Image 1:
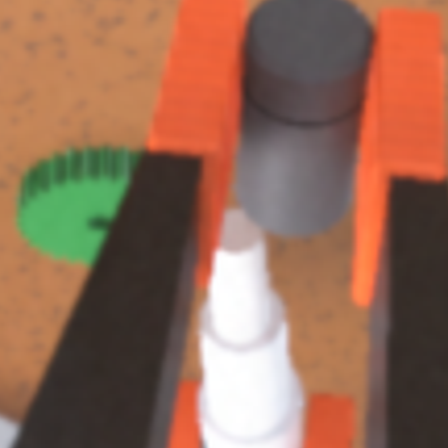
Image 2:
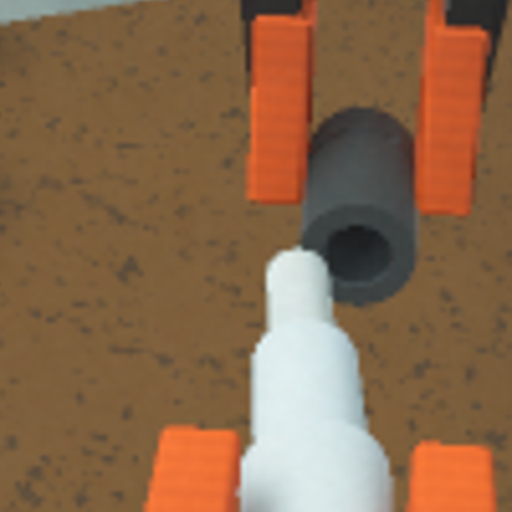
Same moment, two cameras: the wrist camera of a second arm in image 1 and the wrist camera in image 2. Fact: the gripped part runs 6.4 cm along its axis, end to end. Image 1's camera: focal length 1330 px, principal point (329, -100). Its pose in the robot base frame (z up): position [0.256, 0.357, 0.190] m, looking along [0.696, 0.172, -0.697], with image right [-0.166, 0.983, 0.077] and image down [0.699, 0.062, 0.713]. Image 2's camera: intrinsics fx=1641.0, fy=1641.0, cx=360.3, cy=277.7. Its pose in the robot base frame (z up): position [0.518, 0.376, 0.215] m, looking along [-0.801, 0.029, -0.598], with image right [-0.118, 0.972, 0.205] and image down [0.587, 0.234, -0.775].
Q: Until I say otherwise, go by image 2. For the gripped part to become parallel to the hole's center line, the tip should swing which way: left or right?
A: right

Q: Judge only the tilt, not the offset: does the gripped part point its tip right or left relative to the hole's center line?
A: left
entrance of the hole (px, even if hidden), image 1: (294, 187)
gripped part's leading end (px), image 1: (234, 232)
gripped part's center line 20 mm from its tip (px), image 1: (244, 337)
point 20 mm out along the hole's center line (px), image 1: (283, 297)
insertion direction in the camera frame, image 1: [0.08, -0.77, -0.64]
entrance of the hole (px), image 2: (357, 256)
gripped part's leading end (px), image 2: (297, 274)
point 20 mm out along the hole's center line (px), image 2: (352, 363)
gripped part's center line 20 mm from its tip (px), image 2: (306, 388)
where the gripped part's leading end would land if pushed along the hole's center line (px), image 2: (301, 240)
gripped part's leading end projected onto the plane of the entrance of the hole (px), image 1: (236, 192)
